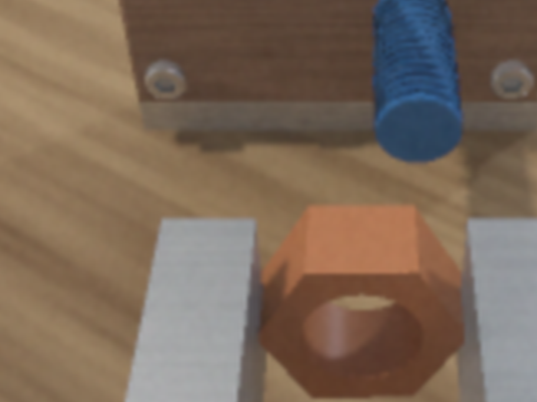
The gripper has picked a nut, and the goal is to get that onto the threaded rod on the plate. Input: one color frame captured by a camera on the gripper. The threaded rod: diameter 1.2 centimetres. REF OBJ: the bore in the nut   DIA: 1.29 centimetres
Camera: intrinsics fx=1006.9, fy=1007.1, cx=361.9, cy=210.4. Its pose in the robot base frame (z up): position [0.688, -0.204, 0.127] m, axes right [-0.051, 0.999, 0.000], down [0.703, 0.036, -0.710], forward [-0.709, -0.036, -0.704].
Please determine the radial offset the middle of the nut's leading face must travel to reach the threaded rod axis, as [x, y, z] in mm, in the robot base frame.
[-0.4, 7.5, -1.8]

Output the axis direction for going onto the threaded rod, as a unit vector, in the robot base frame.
[-1.00, -0.05, 0.00]

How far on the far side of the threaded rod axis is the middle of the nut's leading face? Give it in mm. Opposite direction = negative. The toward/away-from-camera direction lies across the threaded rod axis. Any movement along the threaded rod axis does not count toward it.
-2.1

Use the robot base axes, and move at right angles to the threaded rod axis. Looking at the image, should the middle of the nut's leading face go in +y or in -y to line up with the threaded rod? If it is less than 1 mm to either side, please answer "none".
+y

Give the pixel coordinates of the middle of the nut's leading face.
(361, 270)

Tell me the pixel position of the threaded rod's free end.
(419, 132)

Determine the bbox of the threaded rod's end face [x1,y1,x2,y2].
[375, 98, 463, 164]

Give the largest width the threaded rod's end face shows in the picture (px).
88 px

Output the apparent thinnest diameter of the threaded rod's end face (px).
67 px

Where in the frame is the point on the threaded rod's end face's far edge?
(419, 165)

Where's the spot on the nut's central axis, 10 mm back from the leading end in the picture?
(361, 337)

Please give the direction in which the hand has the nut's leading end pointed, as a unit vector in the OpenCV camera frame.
[0.00, -0.66, 0.76]

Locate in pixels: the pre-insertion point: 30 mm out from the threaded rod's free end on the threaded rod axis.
(430, 310)

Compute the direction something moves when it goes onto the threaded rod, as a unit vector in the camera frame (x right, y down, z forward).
[0.00, -0.70, 0.71]

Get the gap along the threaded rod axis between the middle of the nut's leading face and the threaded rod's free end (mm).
25.7 mm

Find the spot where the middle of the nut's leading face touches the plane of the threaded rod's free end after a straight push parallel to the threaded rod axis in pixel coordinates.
(361, 121)
